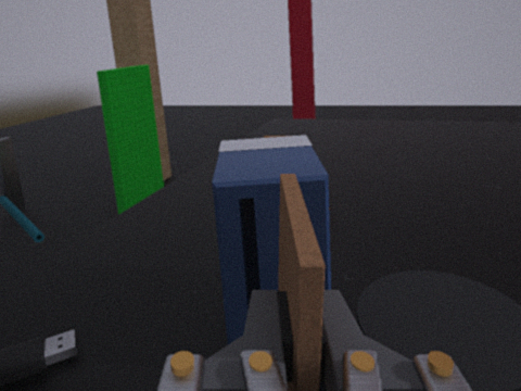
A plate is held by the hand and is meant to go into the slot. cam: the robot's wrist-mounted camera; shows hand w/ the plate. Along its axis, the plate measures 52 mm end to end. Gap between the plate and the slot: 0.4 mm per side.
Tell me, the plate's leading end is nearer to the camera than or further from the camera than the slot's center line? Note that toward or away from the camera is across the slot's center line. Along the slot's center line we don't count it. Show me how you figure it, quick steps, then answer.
Leading end at [285, 251], slot at [251, 267]
Gap along the axis ≈ 13.3 mm
Pushed straight in, it lands at [282, 232]
Its miss has a component of 32.6 px nearer to the camera
Scale that way ≈ 2.47 px/mm
Offset = 32.6 / 2.47 = 13.2 mm
=> nearer

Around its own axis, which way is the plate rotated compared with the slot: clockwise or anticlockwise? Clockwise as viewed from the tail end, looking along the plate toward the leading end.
clockwise
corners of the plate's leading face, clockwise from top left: [280, 173], [295, 173], [291, 322], [277, 322]
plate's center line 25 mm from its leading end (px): [293, 299]
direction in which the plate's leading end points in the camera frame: [0.00, -0.23, 0.97]
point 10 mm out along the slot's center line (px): [251, 283]
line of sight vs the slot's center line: 32 deg
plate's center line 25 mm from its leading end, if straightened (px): [294, 299]
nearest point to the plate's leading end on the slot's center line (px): [251, 289]
